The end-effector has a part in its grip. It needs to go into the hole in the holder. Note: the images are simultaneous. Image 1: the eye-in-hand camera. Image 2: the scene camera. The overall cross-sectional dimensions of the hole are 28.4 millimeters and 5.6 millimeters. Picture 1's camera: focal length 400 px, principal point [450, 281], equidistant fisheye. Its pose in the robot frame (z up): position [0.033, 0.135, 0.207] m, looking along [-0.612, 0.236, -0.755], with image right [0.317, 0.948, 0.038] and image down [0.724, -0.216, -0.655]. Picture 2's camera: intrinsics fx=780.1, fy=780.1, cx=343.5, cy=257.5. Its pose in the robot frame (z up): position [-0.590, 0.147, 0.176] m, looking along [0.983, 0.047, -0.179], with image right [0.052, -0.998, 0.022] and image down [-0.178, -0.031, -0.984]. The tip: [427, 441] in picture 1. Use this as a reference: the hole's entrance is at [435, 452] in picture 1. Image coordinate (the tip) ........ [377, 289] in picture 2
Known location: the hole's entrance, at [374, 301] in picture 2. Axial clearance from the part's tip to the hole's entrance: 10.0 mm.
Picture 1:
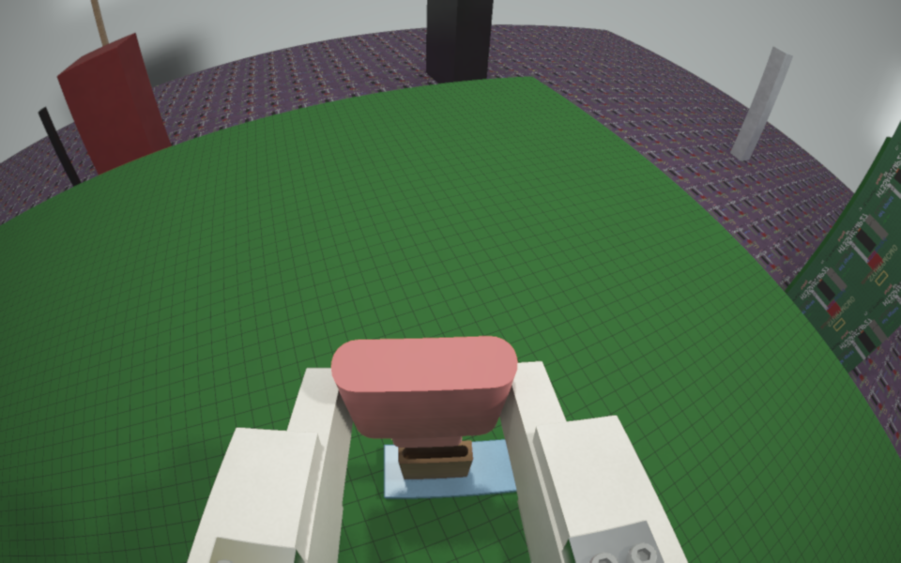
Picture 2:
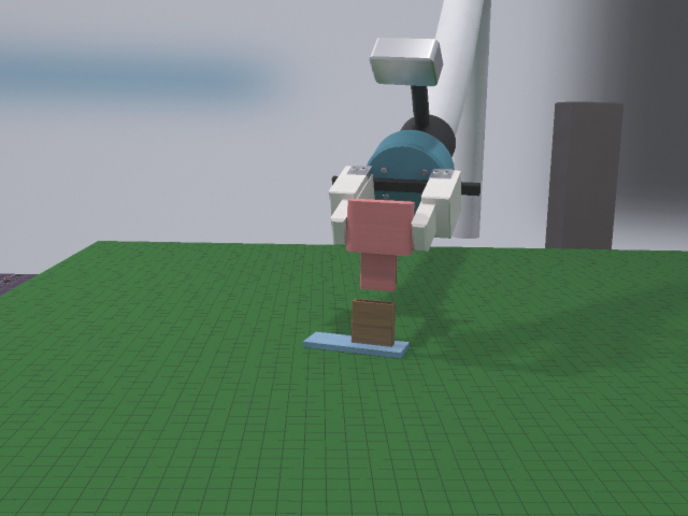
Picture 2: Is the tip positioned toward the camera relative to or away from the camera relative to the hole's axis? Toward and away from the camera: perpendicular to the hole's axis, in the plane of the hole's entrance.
toward
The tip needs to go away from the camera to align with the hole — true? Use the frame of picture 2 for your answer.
yes
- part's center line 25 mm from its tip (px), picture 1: [426, 420]
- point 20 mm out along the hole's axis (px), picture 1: [435, 437]
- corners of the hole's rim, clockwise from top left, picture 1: [402, 447], [467, 444], [468, 456], [402, 459]
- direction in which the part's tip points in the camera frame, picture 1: [-0.04, 0.65, 0.75]
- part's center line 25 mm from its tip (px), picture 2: [379, 256]
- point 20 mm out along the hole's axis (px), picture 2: [374, 275]
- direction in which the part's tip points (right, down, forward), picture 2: [-0.02, 0.98, 0.18]
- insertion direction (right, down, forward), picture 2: [-0.02, 0.98, 0.18]
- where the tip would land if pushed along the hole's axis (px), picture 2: [377, 302]
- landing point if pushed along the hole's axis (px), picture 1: [427, 448]
